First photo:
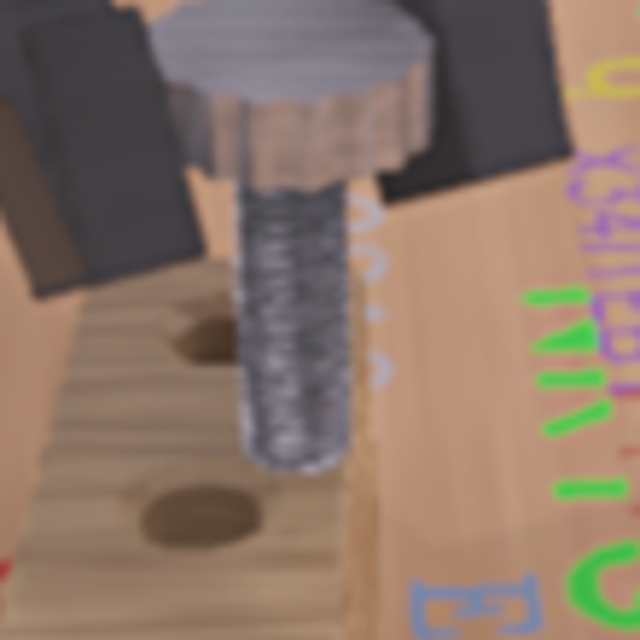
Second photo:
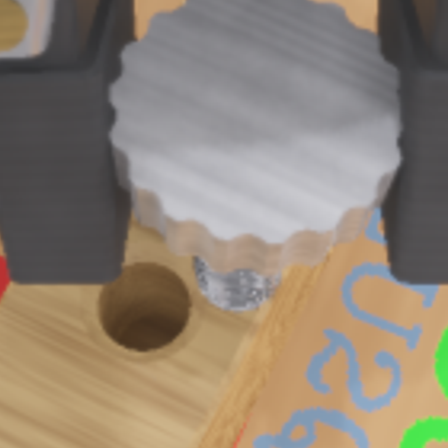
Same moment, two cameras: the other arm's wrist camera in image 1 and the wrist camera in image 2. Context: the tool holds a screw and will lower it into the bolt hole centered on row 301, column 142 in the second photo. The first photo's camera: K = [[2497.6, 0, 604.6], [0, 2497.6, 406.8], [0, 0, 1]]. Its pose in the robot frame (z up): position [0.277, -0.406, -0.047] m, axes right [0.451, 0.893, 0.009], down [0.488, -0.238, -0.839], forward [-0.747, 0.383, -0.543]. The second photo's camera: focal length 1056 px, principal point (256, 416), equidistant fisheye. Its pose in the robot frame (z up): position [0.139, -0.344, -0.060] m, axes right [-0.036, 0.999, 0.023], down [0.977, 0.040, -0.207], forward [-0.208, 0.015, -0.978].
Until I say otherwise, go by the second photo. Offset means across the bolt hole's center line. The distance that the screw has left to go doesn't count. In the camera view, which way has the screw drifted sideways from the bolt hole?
To the right

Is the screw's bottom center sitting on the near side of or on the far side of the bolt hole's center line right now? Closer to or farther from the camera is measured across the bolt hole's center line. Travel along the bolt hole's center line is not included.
far side

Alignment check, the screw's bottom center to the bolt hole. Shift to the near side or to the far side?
near side
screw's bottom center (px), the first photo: (297, 447)
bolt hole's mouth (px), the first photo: (200, 501)
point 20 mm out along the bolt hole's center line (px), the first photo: (180, 305)
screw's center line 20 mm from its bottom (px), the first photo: (292, 252)
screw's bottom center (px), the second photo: (237, 271)
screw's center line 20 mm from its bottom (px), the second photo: (246, 202)
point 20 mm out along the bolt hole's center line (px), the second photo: (126, 236)
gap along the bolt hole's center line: 0.3 mm
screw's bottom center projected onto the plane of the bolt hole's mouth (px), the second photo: (237, 272)
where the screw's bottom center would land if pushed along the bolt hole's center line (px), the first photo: (297, 450)
